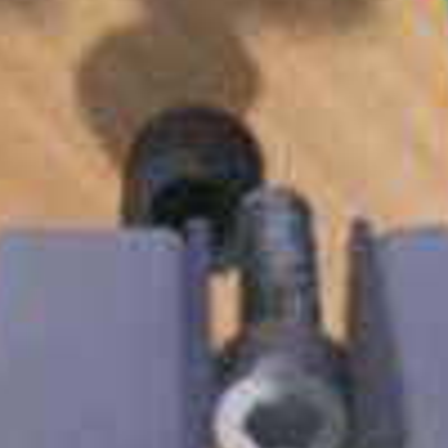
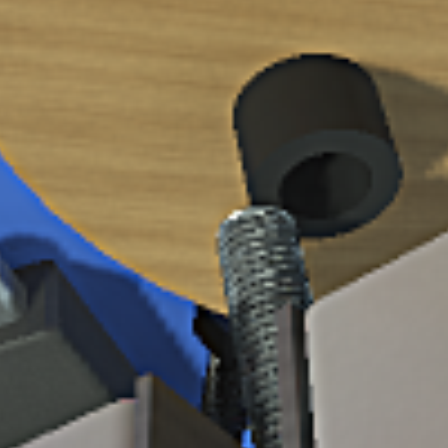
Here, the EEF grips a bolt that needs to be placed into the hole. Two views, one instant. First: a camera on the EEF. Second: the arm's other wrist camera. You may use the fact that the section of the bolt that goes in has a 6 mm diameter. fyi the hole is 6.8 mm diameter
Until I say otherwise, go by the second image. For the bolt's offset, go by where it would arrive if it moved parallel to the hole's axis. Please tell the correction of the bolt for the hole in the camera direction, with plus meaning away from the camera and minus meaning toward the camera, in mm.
-3 mm
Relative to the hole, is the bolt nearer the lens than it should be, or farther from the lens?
Farther
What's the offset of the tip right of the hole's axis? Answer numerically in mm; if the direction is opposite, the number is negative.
-6
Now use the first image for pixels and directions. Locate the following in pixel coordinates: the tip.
(276, 218)
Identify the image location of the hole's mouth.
(192, 216)
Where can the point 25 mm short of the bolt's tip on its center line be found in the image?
(281, 399)
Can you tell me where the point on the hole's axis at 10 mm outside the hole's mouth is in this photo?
(188, 281)
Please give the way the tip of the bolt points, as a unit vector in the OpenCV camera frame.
[0.05, -0.28, 0.96]
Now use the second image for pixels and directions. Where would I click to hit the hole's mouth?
(325, 186)
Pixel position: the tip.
(255, 230)
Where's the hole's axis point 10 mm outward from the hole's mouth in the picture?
(353, 293)
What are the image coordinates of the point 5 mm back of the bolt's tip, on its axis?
(266, 282)
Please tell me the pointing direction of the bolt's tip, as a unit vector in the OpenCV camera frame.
[-0.13, -0.58, 0.80]
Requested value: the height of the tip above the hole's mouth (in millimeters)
0 mm
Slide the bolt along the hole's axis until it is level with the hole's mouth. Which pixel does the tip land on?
(255, 229)
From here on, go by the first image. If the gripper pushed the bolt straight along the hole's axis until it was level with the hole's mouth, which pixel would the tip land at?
(276, 217)
